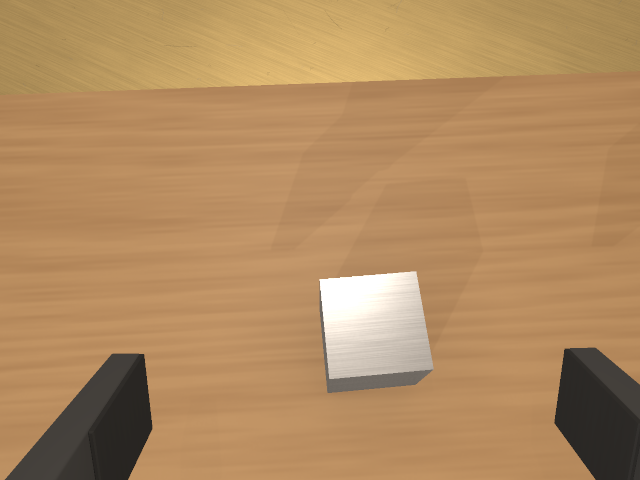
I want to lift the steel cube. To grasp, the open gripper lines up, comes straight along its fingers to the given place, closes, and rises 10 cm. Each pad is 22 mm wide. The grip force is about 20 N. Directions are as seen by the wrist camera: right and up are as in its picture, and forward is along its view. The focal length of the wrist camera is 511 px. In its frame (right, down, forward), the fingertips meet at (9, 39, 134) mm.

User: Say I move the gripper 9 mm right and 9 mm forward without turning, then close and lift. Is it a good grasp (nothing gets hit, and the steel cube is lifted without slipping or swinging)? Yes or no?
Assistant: No

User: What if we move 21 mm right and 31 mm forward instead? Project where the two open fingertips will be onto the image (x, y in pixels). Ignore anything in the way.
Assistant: (247, 362) and (579, 358)

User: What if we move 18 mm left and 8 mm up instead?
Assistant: (81, 360) and (491, 355)

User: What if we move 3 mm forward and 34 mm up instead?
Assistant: (152, 262) and (553, 258)

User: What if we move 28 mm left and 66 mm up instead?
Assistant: (43, 140) and (454, 137)

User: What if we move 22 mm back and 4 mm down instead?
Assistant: (115, 441) and (604, 434)
